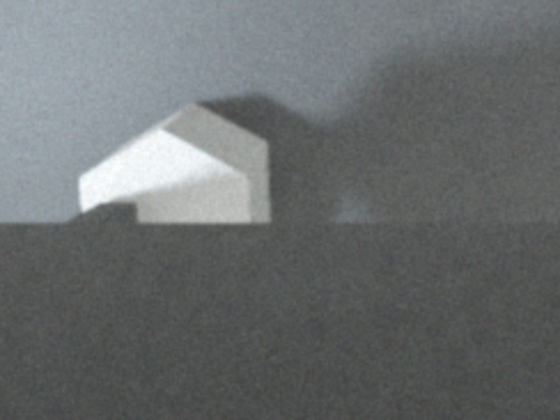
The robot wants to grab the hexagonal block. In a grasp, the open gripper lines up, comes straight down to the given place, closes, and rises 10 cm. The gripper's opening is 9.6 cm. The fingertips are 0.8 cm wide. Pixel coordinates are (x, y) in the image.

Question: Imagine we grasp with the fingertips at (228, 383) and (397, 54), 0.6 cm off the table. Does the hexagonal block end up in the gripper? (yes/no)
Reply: no
